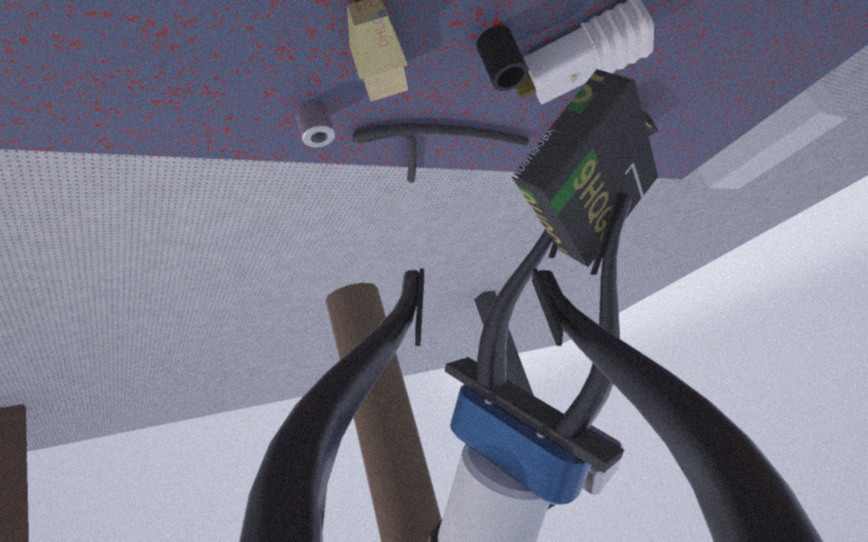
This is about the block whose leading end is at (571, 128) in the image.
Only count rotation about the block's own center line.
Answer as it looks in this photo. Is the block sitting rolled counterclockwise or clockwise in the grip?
Clockwise
